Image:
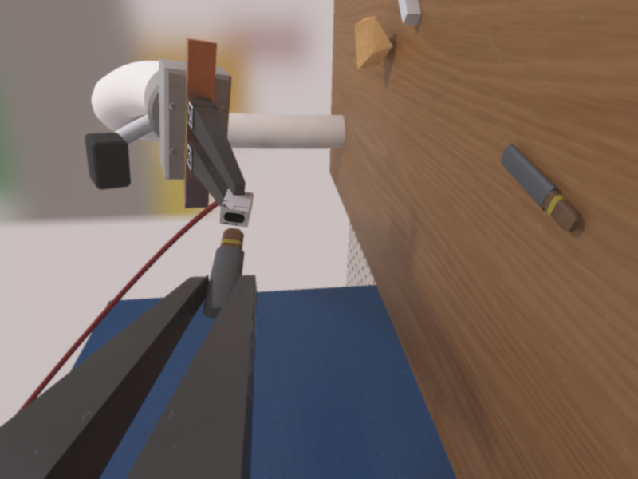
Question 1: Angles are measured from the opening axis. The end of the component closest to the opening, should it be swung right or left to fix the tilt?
It should be swung right.

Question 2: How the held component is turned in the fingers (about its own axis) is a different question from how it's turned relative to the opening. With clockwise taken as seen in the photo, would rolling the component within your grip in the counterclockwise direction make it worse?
No

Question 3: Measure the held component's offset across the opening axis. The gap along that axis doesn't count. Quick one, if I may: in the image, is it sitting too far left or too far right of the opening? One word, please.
right

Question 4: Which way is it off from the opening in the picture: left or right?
Right
